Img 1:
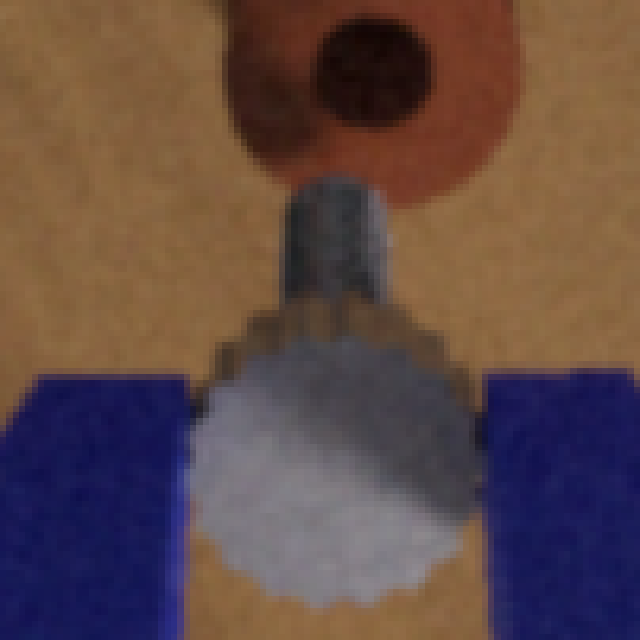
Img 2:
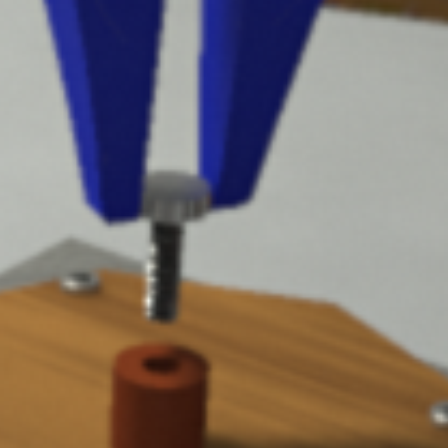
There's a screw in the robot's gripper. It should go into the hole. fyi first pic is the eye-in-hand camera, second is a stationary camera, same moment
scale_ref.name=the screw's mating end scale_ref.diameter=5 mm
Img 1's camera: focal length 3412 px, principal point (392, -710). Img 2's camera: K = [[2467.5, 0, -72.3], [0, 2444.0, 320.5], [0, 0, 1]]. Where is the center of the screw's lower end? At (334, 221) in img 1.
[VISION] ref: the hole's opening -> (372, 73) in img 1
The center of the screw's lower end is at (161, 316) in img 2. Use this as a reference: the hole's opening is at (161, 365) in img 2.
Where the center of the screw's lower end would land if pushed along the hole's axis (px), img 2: (159, 349)
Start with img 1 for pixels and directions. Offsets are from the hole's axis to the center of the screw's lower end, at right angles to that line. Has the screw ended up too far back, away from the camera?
Yes
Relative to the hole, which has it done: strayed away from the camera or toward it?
away
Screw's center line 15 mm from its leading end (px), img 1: (335, 390)
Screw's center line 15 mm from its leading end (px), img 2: (167, 225)
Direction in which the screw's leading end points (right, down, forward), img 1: [-0.02, -0.20, 0.98]
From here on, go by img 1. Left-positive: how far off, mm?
1.9 mm
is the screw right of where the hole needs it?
no
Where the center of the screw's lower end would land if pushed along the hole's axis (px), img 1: (334, 168)
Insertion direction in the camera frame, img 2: [-0.02, 0.89, 0.45]
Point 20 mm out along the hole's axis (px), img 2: (169, 242)
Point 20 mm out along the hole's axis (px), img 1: (378, 278)
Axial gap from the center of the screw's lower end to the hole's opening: 5.4 mm
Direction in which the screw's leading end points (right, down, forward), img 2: [-0.02, 0.89, 0.45]
